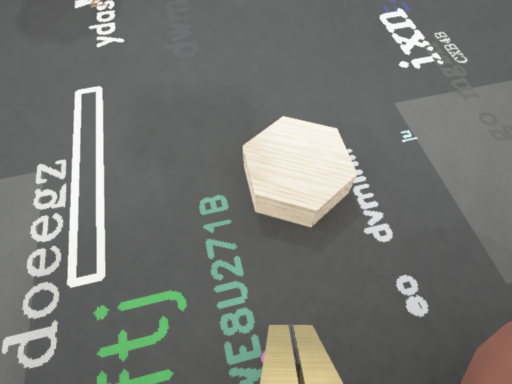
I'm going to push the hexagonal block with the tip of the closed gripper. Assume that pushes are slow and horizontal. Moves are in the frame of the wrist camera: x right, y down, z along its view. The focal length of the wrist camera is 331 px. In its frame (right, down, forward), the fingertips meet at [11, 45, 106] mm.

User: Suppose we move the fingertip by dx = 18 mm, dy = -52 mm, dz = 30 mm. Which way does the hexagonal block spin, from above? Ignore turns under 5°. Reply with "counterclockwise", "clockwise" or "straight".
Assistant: counterclockwise
